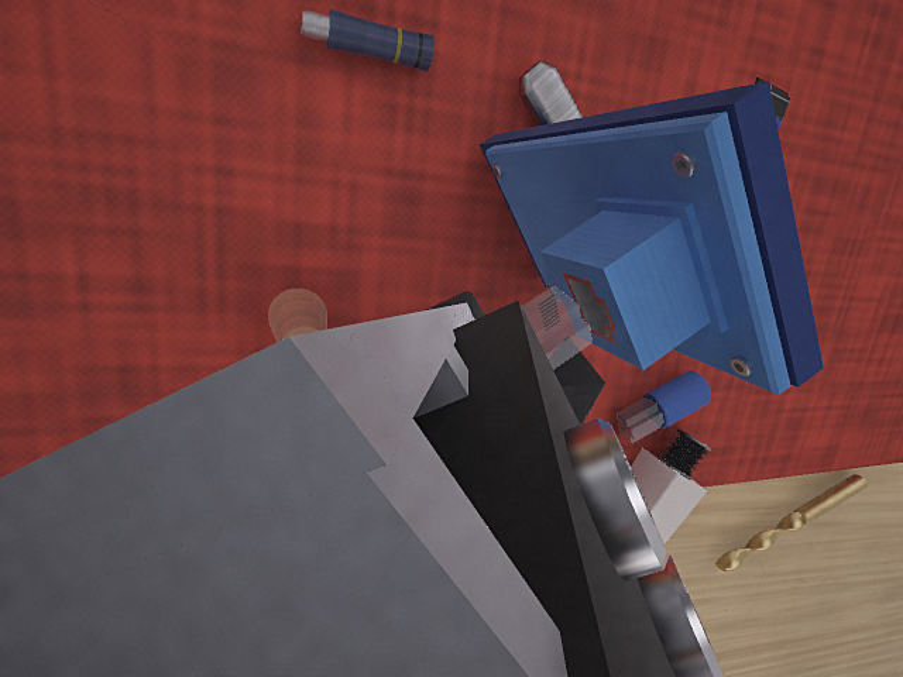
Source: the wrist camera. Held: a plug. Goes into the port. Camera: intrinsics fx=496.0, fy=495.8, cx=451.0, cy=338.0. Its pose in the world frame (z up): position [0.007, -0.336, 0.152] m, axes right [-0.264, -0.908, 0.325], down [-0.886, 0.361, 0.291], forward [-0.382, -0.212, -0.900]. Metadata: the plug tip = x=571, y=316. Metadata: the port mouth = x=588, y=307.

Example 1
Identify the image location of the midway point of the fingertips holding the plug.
x=456, y=377
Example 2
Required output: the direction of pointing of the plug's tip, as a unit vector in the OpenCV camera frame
[0.83, -0.55, 0.12]
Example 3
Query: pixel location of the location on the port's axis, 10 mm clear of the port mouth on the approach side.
x=546, y=336
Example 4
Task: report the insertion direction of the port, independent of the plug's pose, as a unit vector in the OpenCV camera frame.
[0.83, -0.55, 0.12]
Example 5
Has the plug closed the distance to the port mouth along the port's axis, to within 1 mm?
No
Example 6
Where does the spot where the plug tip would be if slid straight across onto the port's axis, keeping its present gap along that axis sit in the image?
x=564, y=324
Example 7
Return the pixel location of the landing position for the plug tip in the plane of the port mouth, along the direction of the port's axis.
x=596, y=298
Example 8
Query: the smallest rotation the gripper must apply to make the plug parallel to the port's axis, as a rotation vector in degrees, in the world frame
[0, 0, 0]
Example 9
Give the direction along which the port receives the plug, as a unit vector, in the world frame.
[0.22, -0.97, 0.00]
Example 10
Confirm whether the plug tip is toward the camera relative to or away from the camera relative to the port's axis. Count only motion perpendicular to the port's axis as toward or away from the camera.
Toward
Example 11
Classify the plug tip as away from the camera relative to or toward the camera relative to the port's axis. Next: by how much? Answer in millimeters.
Toward, 5.7 mm
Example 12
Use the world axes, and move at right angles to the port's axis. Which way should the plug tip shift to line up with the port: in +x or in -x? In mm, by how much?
-x, 3.3 mm
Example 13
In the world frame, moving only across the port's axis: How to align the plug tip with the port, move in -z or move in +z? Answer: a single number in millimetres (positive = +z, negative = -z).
-4.6
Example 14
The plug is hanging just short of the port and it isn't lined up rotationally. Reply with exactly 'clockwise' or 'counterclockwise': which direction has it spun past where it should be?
clockwise
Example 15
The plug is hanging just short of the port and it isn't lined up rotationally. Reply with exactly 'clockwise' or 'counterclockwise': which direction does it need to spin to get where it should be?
counterclockwise
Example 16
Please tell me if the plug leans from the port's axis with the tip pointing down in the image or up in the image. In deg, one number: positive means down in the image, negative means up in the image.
0
